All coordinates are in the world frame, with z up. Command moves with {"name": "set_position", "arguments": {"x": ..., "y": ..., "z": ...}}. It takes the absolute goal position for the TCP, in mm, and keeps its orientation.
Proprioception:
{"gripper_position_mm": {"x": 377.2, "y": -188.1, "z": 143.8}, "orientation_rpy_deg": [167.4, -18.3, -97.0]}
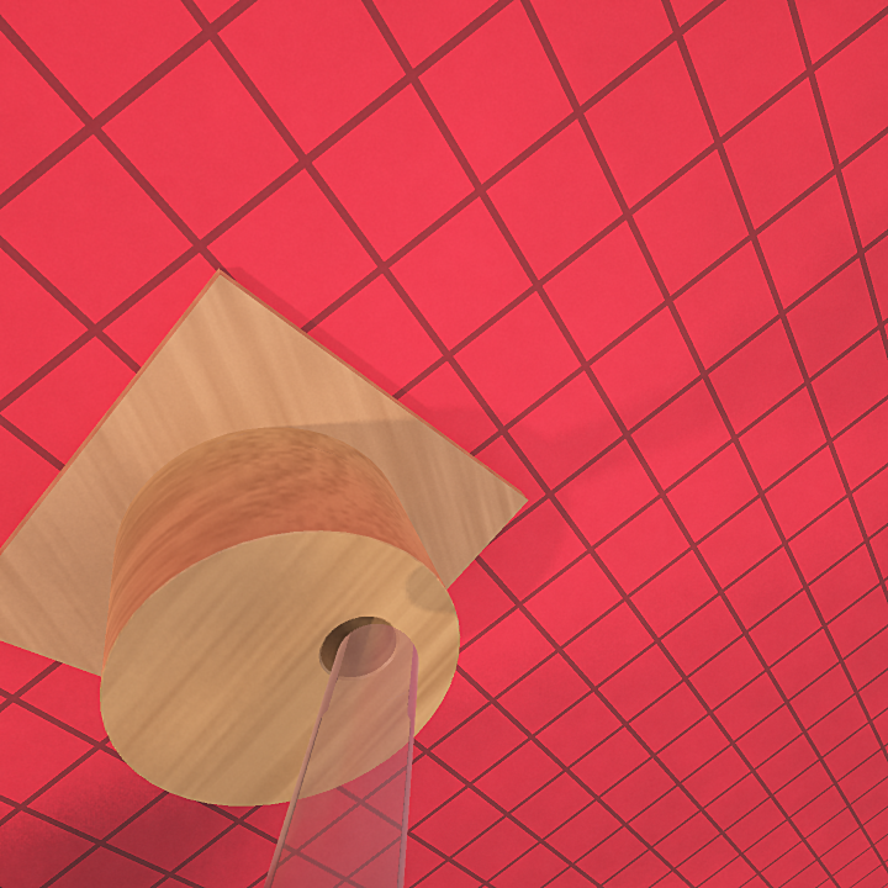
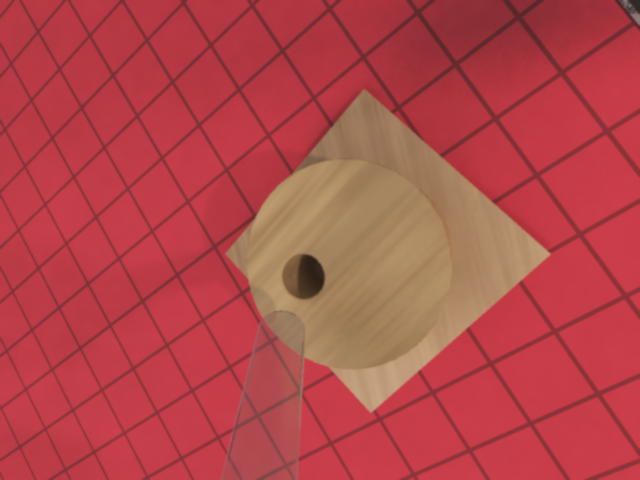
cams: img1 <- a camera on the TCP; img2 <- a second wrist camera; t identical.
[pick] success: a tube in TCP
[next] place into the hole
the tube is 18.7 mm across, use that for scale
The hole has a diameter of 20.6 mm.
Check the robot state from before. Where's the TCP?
{"x": 377.2, "y": -188.1, "z": 143.8}

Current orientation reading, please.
[167.4, -18.3, -97.0]
